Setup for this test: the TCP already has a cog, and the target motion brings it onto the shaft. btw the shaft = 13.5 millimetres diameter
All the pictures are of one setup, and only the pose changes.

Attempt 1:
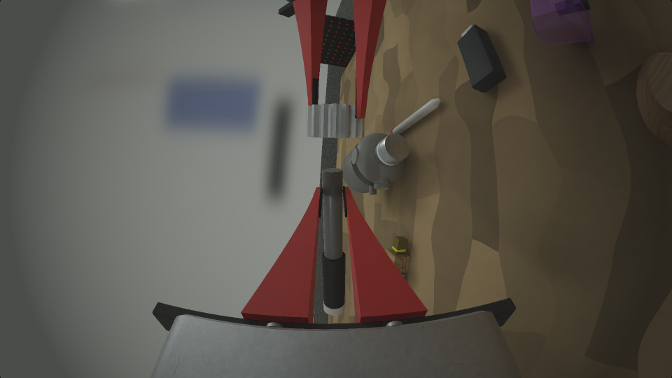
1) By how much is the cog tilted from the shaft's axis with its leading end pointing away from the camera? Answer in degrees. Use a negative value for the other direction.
-5

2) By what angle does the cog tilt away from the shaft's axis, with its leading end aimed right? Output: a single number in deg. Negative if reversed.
-2

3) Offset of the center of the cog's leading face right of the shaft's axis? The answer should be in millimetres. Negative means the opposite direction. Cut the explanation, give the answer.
1.8

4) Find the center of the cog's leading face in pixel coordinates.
(335, 137)

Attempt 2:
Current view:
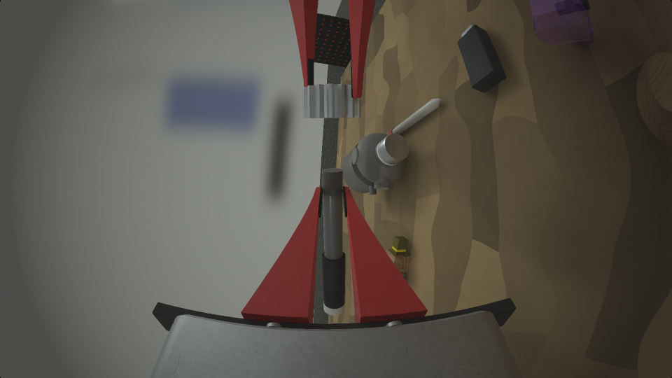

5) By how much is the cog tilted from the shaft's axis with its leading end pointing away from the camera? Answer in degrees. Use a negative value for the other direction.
0

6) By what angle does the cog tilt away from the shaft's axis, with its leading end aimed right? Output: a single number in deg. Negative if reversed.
0

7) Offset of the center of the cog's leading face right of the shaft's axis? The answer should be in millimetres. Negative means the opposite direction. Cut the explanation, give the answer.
0.0

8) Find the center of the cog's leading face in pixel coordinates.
(331, 117)

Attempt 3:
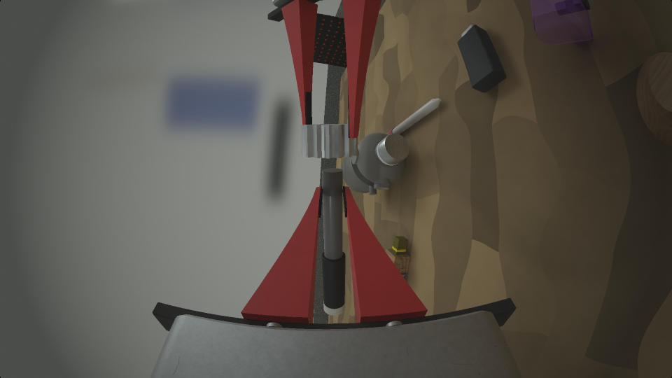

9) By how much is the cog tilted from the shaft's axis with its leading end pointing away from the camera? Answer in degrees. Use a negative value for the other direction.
0

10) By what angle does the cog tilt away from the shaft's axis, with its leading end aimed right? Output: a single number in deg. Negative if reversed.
0

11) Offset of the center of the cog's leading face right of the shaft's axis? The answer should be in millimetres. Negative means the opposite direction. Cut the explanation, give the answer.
-1.8

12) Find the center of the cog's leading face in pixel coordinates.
(329, 154)

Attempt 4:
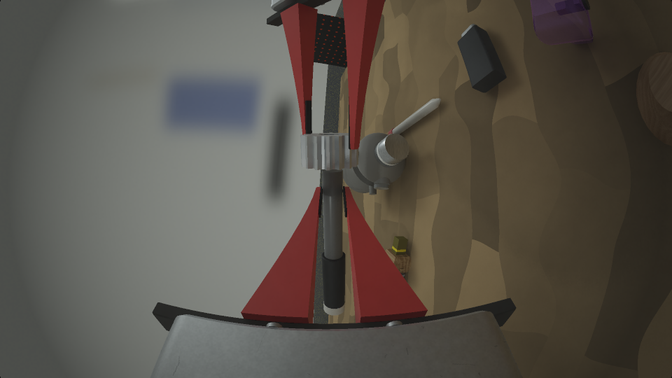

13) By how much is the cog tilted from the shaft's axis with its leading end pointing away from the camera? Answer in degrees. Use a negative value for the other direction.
0

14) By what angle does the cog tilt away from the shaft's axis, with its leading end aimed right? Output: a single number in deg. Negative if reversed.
0

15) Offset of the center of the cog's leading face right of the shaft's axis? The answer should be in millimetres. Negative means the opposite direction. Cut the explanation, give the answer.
-1.7

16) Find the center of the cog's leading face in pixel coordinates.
(329, 164)

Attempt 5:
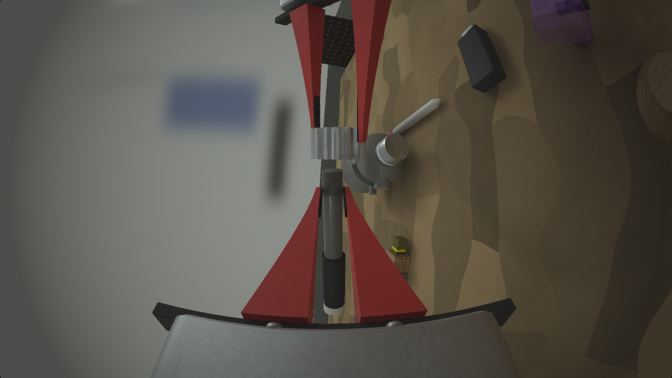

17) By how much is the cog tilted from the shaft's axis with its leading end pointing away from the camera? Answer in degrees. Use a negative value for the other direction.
-6

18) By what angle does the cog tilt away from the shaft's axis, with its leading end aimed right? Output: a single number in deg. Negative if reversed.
0

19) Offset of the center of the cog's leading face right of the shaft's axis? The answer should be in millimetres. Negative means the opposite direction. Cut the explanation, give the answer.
3.7

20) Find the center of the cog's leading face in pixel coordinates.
(338, 157)

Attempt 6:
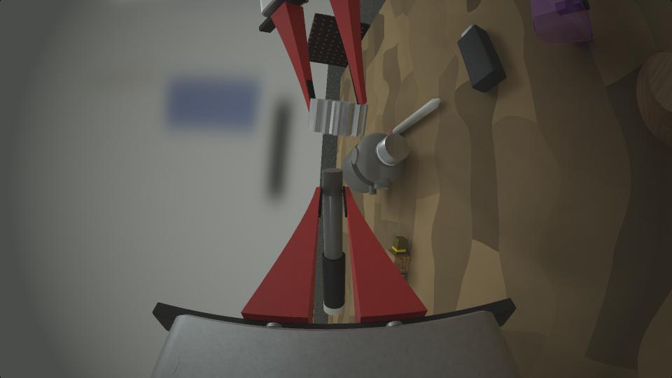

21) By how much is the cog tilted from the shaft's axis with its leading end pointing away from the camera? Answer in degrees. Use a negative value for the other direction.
6

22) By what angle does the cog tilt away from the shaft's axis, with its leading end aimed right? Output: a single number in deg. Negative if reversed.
-7

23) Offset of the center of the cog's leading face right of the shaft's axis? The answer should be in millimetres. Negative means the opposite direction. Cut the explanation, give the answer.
2.5

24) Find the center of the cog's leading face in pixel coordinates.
(336, 130)

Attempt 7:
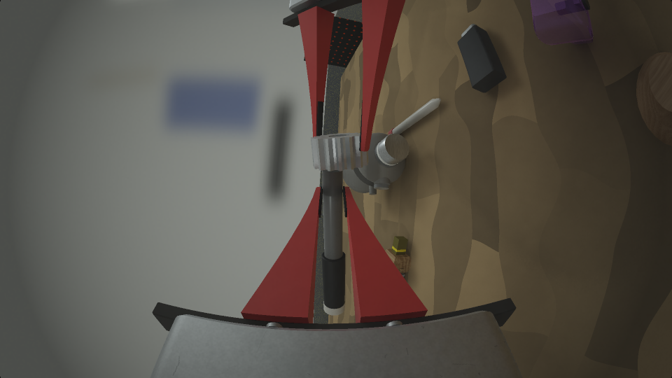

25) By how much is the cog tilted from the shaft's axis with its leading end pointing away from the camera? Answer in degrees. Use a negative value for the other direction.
1

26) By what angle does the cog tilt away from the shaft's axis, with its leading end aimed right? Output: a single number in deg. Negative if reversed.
4

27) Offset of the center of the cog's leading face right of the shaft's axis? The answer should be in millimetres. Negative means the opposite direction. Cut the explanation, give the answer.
5.6

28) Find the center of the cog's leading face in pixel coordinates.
(341, 164)

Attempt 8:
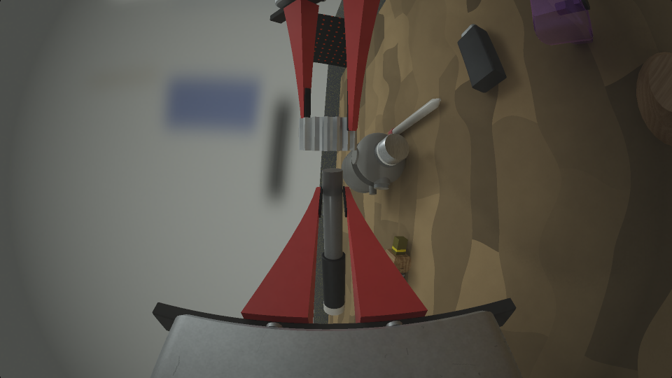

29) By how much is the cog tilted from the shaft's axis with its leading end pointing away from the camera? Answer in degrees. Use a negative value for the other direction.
-5

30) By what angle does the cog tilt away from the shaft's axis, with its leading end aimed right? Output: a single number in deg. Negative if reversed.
-1

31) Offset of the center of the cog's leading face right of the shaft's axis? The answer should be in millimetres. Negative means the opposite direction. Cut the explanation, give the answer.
-2.9

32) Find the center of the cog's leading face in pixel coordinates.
(327, 149)
